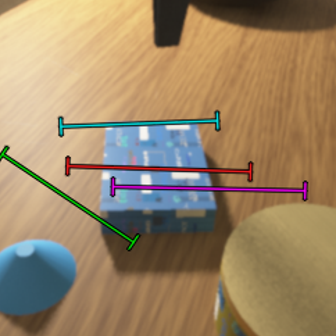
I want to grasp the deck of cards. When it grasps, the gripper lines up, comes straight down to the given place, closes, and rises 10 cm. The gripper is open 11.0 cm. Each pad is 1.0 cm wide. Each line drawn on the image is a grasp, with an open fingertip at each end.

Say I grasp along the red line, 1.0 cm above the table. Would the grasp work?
Yes.
